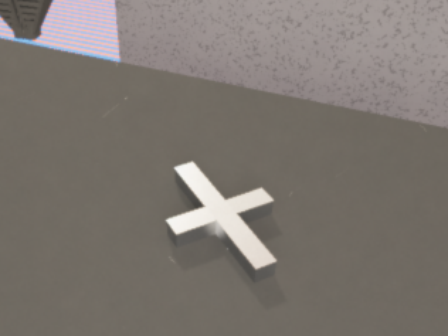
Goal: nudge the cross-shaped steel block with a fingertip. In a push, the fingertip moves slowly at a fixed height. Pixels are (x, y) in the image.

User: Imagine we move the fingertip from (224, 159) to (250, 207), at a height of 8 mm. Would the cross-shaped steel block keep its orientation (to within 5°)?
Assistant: No
